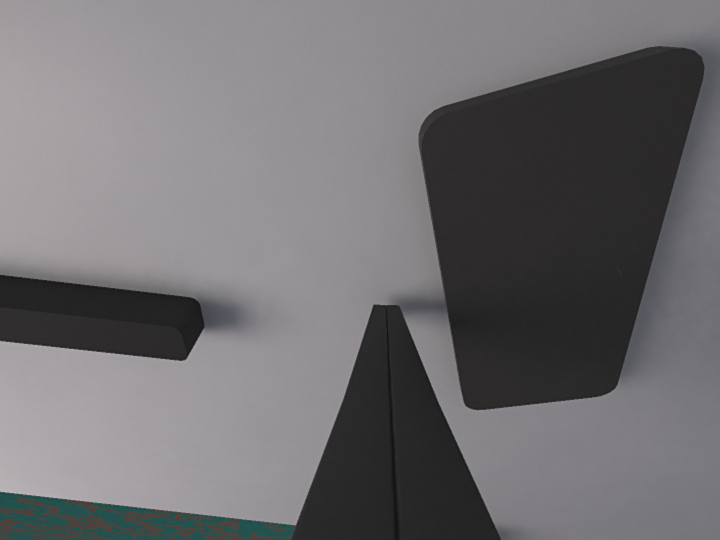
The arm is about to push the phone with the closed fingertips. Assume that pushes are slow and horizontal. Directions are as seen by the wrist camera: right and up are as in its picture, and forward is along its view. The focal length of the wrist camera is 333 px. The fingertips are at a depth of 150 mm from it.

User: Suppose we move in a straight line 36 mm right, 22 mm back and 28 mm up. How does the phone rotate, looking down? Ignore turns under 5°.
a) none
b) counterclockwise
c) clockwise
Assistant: c

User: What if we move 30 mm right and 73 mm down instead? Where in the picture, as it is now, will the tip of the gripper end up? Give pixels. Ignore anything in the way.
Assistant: (451, 475)
